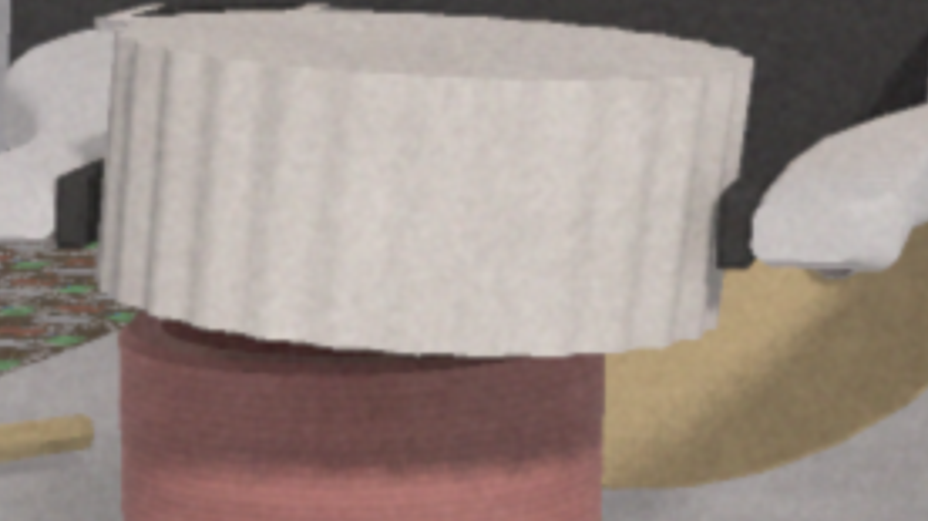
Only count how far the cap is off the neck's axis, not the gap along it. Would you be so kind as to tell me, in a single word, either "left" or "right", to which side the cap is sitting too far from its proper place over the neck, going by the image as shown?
right
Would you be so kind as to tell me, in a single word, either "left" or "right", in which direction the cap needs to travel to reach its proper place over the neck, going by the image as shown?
left
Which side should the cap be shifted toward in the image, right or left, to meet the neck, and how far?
Left, 3 mm
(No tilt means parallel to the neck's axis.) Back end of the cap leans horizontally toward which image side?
Right
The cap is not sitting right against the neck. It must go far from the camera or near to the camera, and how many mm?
Far from the camera, by 14 mm.
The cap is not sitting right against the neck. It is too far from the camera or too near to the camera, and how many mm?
Too near to the camera, by 14 mm.
